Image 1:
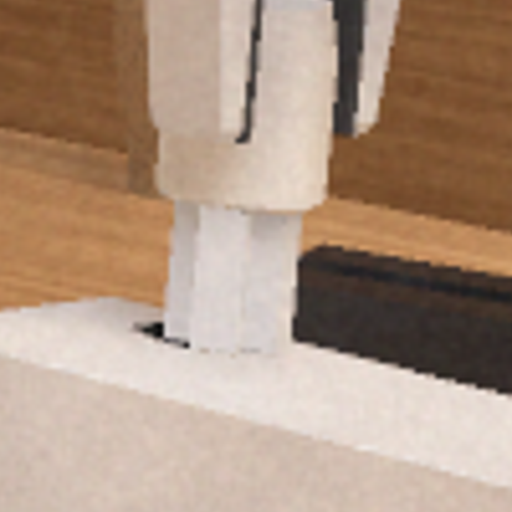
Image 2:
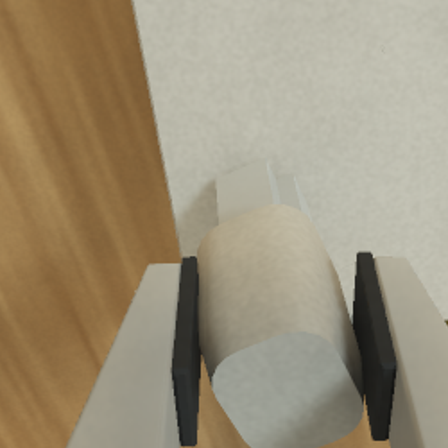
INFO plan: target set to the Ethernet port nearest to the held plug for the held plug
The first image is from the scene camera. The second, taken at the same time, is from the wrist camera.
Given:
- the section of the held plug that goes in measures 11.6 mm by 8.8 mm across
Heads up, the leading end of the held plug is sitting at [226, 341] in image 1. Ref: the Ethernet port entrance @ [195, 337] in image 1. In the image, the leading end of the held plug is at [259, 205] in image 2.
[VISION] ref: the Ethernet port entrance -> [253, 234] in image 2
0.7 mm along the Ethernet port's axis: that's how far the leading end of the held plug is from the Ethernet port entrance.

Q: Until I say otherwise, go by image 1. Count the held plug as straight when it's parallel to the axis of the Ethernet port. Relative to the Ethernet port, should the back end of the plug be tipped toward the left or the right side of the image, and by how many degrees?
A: Toward the right side, 2.2 degrees

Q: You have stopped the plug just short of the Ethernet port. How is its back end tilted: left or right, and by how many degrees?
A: Left, 2.2°

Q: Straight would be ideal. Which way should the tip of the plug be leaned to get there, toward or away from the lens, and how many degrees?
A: Toward the lens, 2.6°
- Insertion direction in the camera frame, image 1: [-0.12, 0.98, 0.12]
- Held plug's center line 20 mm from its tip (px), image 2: [273, 297]

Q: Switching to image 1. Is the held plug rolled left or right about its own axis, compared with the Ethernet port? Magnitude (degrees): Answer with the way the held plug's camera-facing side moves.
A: 18.0° right
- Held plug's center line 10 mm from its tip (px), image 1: [235, 245]
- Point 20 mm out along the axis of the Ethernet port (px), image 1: [220, 144]
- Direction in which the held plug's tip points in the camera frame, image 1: [-0.08, 0.98, 0.16]
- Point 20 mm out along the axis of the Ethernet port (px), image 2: [254, 329]

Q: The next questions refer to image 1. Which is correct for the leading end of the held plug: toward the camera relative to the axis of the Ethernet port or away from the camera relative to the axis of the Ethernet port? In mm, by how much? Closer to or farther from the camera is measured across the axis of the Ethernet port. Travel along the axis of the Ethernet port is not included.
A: 4 mm toward
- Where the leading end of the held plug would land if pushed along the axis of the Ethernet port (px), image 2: [259, 202]
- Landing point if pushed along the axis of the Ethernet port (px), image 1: [225, 347]
